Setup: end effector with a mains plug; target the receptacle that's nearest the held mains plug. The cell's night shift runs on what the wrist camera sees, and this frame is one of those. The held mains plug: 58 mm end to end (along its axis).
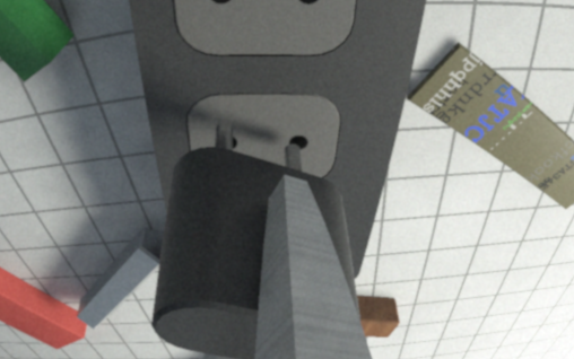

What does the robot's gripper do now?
Turn the mains plug 22 degrees counterclockwise, as seen from its back end. Move the mains plug 1.2 mm right and 3.6 mm away from the camera. Then slide it straight in.
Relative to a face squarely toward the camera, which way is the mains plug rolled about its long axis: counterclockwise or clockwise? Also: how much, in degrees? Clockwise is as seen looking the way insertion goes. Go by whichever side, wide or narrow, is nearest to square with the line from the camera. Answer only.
23 degrees clockwise
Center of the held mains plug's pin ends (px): (258, 138)
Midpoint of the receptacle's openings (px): (263, 142)
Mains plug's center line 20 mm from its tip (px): (259, 194)
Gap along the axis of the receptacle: 2.7 mm
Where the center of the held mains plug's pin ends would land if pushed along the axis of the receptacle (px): (258, 132)
